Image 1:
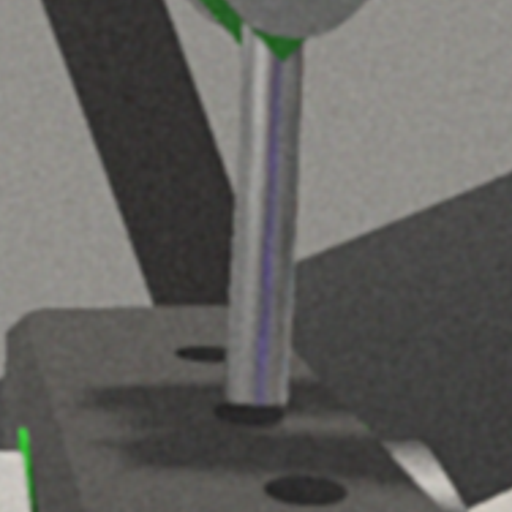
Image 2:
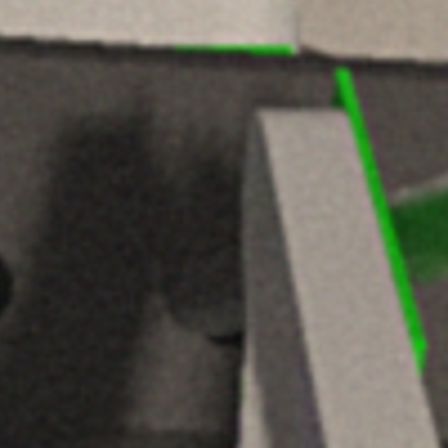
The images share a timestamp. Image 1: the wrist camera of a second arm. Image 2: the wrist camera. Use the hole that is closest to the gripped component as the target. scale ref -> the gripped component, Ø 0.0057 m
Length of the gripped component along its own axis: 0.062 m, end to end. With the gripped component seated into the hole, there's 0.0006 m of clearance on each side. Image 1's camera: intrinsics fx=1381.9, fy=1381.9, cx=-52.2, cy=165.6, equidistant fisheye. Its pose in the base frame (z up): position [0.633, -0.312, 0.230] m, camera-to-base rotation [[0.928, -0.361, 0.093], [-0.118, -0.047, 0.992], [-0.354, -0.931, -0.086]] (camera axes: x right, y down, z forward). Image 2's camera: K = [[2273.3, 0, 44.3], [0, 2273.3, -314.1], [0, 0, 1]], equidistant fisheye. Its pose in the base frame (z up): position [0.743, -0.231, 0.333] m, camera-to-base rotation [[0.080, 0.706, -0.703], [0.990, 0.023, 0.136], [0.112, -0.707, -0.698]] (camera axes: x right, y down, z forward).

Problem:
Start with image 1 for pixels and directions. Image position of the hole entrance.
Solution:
[248, 412]
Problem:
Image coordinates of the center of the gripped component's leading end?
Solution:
[254, 400]
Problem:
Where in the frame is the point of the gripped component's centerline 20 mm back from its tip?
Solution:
[267, 179]
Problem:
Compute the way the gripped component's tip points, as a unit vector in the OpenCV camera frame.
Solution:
[-0.06, 1.00, -0.06]
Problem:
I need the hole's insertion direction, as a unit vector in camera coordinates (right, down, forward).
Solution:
[-0.01, 0.99, 0.14]
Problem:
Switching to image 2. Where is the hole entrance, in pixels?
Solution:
[233, 302]
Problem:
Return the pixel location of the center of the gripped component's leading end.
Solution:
[211, 297]
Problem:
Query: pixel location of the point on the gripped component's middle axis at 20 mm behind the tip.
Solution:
[304, 270]
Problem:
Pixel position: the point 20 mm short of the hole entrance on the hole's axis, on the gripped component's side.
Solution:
[269, 255]
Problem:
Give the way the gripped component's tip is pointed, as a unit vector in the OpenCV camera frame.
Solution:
[-0.23, 0.34, 0.91]
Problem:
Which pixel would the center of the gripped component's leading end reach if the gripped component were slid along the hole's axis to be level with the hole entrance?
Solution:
[208, 301]
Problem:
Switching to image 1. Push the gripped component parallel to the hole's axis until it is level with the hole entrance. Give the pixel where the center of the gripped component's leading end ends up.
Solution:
[253, 419]
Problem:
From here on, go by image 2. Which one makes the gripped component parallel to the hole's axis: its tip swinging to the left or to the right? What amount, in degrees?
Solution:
11° right
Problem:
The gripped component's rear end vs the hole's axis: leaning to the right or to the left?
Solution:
right
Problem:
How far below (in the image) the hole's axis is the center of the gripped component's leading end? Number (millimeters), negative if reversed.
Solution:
-0.1
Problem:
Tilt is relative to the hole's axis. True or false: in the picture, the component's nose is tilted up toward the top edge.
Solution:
True
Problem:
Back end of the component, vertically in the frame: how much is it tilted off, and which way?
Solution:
4°, down
